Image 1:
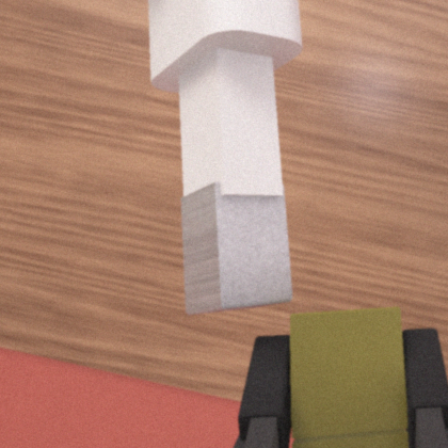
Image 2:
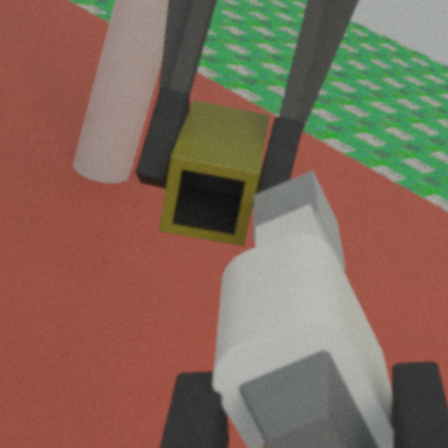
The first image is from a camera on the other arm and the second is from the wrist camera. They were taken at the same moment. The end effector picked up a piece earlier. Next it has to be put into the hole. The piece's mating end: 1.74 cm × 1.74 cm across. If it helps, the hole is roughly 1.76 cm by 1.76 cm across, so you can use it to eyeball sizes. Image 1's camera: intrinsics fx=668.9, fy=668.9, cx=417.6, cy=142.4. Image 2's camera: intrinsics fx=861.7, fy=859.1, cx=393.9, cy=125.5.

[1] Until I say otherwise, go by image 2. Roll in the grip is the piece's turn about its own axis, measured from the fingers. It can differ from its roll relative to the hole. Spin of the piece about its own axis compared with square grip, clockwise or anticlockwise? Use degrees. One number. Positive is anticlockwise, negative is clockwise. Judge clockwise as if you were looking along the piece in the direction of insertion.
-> 22
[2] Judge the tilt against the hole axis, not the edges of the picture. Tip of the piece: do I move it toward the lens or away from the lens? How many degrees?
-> Toward the lens, 4°
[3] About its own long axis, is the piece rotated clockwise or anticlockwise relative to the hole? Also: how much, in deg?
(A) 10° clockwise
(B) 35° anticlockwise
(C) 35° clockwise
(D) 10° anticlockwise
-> B
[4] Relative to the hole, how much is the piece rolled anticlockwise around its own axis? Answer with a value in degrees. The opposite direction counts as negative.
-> 35
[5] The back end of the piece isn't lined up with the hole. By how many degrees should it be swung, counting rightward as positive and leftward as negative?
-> -3°
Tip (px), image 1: [239, 308]
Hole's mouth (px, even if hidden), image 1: [344, 314]
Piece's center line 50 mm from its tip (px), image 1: [226, 99]
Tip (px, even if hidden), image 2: [296, 207]
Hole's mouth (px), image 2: [208, 202]
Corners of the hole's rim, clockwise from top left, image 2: [181, 168], [246, 181], [234, 235], [171, 224]
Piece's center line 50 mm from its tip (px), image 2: [304, 304]
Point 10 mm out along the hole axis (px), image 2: [203, 220]
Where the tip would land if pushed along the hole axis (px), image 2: [296, 203]
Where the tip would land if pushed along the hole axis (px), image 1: [239, 319]
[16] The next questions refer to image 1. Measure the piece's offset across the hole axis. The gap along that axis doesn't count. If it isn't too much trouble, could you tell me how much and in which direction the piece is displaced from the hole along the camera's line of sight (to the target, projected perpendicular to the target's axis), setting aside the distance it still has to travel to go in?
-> 3.6 mm toward the camera
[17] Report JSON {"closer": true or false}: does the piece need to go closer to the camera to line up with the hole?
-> {"closer": false}
